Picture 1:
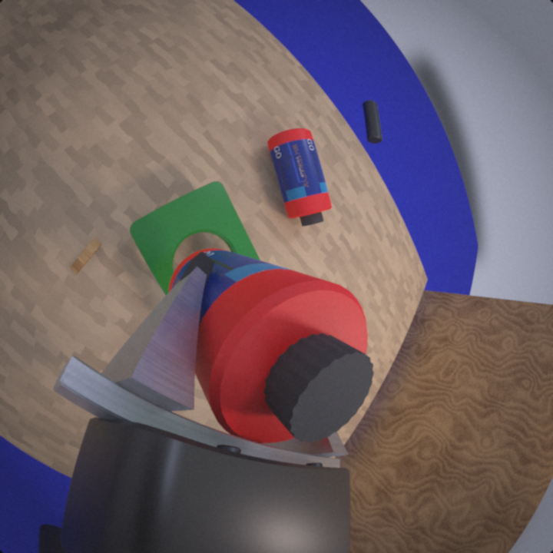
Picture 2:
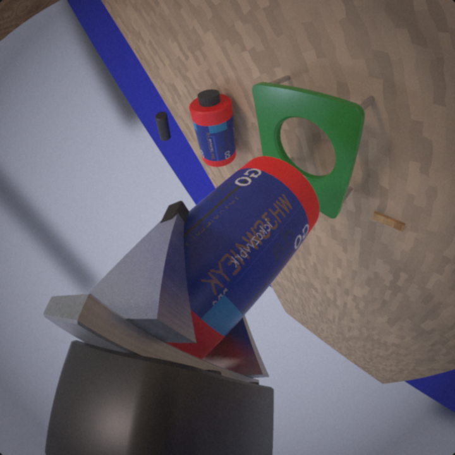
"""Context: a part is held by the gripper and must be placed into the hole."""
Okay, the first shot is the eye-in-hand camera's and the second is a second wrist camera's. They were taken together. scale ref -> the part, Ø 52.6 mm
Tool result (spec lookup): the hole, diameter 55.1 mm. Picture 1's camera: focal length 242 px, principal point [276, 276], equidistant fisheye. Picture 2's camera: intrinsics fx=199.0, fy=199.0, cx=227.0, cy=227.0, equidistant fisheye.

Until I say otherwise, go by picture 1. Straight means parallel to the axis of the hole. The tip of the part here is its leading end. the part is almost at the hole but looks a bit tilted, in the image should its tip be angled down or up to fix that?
its tip should be angled down.
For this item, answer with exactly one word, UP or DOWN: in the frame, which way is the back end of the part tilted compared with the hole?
DOWN
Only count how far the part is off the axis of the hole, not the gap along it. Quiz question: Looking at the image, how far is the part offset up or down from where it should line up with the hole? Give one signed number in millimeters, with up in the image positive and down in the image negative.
-17.1 mm
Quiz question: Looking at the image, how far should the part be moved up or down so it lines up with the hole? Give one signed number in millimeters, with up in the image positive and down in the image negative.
+17.1 mm
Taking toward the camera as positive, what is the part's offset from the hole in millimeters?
8.5 mm
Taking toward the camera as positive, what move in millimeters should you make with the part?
-8.5 mm
